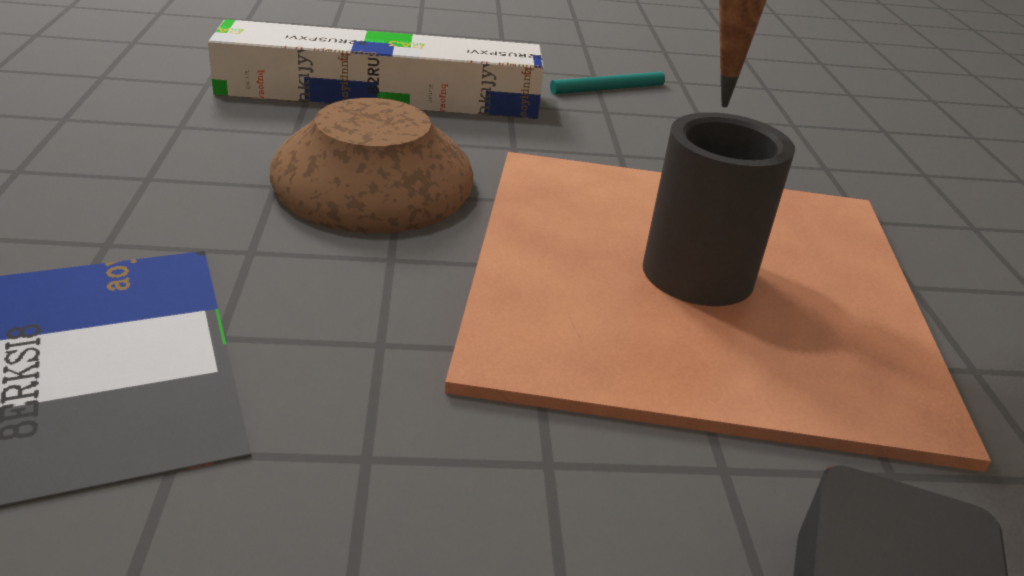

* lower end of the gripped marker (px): (724, 106)
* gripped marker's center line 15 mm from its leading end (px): (733, 54)
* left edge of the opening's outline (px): (687, 128)
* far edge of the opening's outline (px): (736, 120)
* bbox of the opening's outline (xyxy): [686, 118, 779, 158]
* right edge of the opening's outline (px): (779, 147)
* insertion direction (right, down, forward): [-0.09, 0.82, 0.56]
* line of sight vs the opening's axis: 68°
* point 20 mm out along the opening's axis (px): (750, 67)
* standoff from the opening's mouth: 0.0052 m
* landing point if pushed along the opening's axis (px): (720, 123)
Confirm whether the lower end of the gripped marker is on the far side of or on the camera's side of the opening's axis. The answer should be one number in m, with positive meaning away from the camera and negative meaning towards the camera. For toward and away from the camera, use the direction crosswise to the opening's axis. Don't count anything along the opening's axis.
0.0082
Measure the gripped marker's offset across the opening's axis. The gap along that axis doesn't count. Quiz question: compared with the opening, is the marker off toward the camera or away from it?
Away from it
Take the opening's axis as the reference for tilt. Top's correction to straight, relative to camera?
2° away from the camera.
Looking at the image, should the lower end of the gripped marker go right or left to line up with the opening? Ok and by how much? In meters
0.0042 m right
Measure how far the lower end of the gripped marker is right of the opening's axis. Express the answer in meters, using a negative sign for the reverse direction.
-0.0042
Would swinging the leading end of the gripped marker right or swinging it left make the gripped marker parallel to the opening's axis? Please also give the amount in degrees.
4° left
